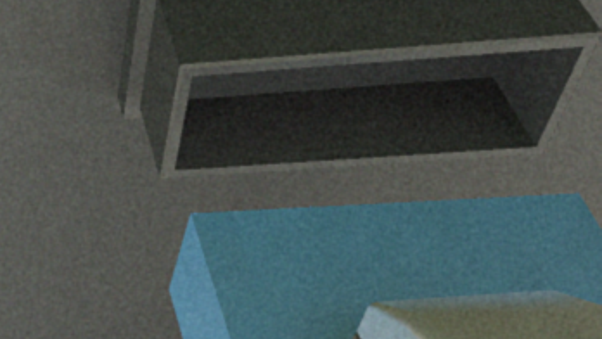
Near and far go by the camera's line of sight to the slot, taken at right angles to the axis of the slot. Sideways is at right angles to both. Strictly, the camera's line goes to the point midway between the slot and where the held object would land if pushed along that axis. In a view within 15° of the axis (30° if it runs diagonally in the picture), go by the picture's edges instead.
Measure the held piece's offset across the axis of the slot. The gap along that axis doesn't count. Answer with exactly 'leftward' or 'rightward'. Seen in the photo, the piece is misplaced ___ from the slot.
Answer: leftward
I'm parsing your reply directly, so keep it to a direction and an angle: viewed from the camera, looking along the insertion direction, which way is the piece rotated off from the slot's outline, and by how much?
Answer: clockwise 2°
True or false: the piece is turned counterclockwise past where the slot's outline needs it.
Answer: False
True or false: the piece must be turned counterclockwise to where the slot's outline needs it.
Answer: True
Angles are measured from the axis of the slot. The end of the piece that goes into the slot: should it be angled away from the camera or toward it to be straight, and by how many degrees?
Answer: Away from the camera, 3°
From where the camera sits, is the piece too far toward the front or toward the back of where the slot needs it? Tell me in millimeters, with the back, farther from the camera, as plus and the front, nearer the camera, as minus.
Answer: +2 mm
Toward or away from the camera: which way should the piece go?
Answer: Toward the camera
